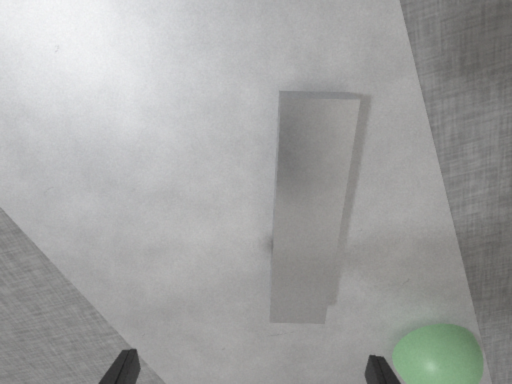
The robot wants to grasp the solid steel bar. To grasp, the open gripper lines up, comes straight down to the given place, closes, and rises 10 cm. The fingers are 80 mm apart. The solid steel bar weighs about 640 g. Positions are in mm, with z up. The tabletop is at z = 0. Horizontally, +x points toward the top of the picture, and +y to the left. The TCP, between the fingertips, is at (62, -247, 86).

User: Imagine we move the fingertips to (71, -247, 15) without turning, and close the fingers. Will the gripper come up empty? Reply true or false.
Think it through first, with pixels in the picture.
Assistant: Open fingertips: (180, 227) and (331, 231)
Their height above the table: 15 mm
Way in: a finger hits the solid steel bar at (337, 226).
Answer: true

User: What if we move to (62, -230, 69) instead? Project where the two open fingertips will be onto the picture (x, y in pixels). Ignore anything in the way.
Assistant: (111, 320) and (312, 325)

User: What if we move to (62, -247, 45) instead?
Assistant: (168, 278) and (341, 283)
